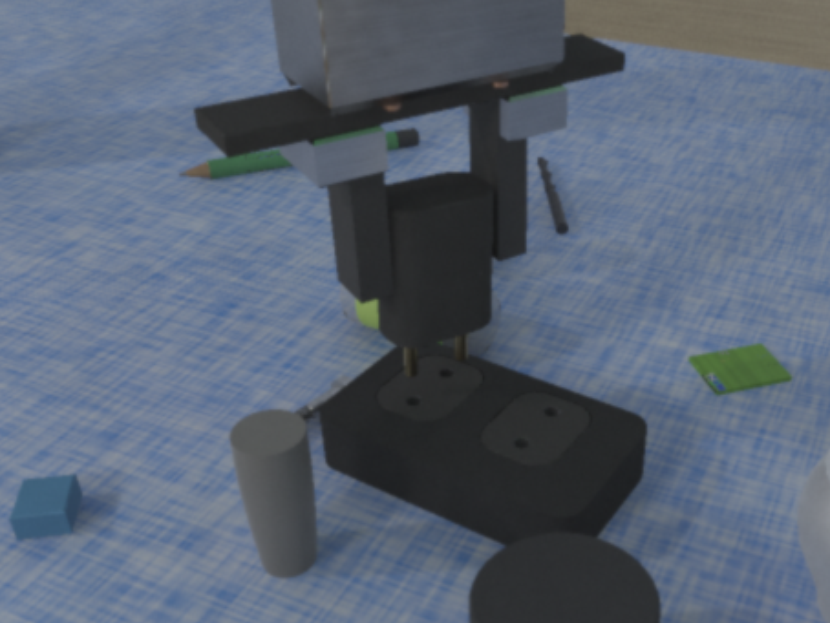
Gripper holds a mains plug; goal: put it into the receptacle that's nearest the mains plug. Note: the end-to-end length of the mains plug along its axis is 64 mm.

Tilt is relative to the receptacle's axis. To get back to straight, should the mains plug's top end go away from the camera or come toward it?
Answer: Toward
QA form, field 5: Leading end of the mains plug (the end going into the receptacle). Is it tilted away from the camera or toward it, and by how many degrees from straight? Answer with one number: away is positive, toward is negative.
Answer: -1.7°
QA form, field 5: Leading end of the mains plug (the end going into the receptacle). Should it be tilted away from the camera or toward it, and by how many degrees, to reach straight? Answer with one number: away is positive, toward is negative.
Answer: 1.7°
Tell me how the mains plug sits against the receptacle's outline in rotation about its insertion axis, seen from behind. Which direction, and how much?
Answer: Clockwise, 25.7 degrees
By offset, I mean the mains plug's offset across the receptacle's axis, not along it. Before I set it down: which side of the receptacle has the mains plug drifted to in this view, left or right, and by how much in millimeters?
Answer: Right, 2.4 millimeters
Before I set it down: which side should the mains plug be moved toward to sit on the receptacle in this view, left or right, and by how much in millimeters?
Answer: Left, 2.4 millimeters
